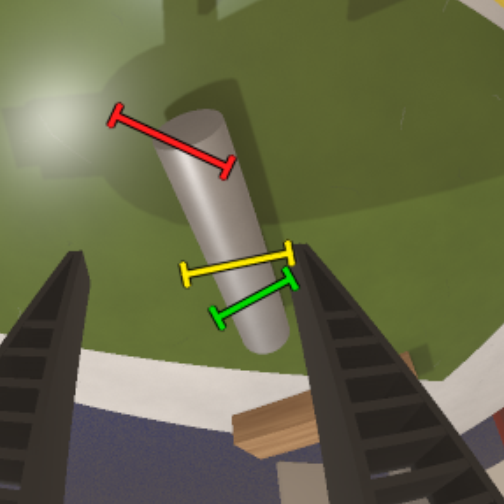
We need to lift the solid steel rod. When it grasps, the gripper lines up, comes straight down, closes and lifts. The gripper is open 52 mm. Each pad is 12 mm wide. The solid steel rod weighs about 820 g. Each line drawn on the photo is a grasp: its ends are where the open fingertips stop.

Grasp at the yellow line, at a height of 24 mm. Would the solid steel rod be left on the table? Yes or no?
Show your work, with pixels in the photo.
Open fingertips: (185, 274) and (289, 253)
Way in: clear.
The fingers overlap it by 6 mm from their tips.
They meet a corner or a slope.
That's too steep for friction to hold.
Answer: Yes
